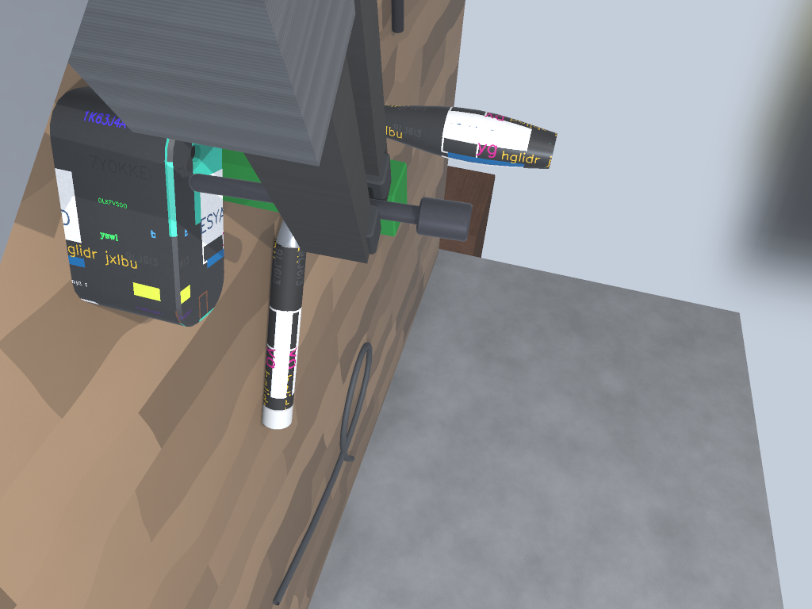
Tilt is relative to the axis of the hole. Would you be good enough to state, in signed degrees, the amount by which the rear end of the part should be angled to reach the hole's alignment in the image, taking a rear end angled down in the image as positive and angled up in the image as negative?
+3°
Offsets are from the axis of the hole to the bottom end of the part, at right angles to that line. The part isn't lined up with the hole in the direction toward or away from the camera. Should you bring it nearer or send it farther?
Farther
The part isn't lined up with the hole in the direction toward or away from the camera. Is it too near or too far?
Too near
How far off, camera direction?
6.1 mm too close to the camera.
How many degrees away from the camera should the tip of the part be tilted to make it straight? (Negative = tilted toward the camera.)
5°
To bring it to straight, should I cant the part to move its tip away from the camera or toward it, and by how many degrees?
Tip away from the camera, 5°
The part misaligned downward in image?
Yes
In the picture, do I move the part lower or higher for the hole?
Move it higher in the picture.
